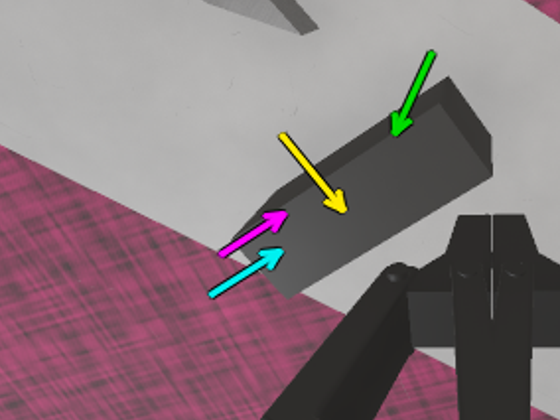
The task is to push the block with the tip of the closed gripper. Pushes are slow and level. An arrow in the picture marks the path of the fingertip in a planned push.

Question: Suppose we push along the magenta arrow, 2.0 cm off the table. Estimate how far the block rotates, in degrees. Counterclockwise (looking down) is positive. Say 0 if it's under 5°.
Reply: 0
